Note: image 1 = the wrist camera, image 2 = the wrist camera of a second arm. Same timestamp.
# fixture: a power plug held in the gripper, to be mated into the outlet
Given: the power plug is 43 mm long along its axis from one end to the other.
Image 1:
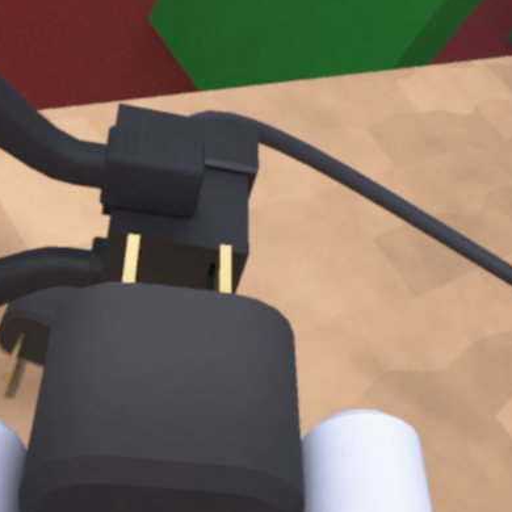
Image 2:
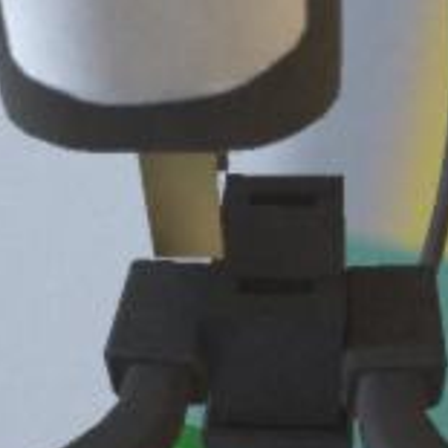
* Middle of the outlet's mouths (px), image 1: (171, 272)
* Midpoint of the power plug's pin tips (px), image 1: (178, 254)
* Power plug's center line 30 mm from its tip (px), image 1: (165, 437)
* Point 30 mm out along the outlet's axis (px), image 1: (159, 444)
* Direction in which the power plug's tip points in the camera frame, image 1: [0.00, -0.73, 0.68]
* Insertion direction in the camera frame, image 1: [0.00, -0.73, 0.68]
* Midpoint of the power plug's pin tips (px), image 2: (194, 210)
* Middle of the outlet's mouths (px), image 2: (279, 240)
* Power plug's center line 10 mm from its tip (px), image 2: (185, 129)
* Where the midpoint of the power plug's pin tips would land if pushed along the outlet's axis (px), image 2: (198, 239)
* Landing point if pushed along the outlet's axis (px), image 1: (179, 234)
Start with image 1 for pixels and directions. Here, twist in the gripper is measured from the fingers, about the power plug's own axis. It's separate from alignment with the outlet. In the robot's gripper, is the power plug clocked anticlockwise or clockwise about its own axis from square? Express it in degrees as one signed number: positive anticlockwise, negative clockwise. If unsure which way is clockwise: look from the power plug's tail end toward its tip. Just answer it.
-9.1
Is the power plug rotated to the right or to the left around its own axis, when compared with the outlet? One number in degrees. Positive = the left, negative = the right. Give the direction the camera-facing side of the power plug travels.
4.1
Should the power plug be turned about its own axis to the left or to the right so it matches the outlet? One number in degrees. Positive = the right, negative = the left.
4.1
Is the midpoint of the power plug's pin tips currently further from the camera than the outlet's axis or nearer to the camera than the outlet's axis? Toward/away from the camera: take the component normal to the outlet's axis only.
Nearer
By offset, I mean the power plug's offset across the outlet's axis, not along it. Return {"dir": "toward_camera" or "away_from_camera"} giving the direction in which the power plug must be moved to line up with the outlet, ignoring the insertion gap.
{"dir": "away_from_camera"}
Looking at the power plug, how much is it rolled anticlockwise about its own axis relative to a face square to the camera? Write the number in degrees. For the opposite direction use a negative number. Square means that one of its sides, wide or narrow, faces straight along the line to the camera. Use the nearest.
-3.3
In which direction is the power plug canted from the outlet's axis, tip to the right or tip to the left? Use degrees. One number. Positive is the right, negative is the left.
0.0
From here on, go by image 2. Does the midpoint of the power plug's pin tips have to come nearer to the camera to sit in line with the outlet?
Yes
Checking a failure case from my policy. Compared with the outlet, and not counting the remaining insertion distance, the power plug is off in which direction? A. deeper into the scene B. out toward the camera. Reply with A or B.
A
